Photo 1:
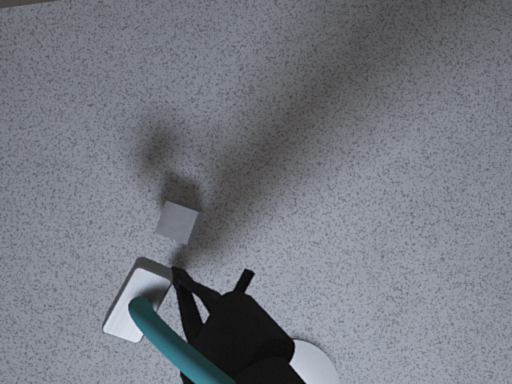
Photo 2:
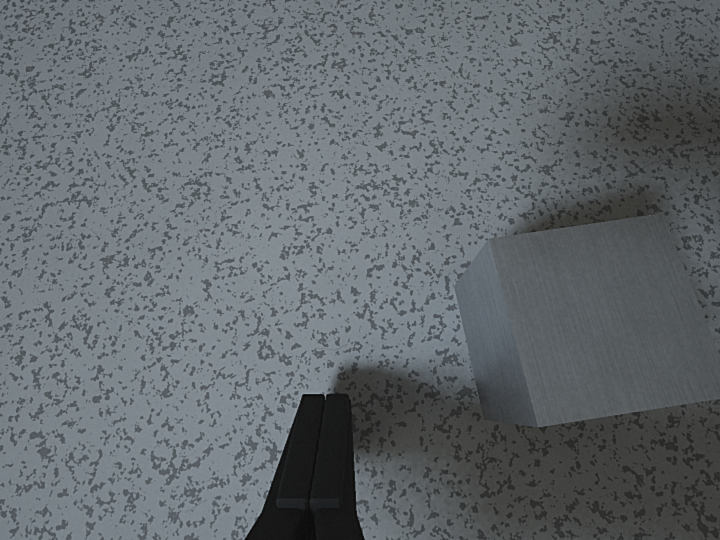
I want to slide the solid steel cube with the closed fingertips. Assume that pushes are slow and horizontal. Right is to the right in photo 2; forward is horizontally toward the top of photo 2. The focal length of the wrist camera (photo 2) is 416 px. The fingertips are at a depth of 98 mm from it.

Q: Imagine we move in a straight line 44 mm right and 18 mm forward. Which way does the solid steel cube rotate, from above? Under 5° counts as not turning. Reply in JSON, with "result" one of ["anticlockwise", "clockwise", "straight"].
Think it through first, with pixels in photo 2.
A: The push goes from [326, 425] to [508, 348].
In photo 2, it goes mostly right.
The center of mass is at [562, 328]. Projected to the push's height, it's at [543, 336].
The push's line passes through the center of mass.
Pushing right, through the center of mass, slides it with almost no turn.
Answer: {"result": "straight"}

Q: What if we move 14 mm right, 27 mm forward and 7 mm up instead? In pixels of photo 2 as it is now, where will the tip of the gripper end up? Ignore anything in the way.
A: [387, 305]

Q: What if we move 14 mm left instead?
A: [267, 425]

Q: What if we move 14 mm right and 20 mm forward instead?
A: [386, 342]

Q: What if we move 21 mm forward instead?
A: [329, 336]
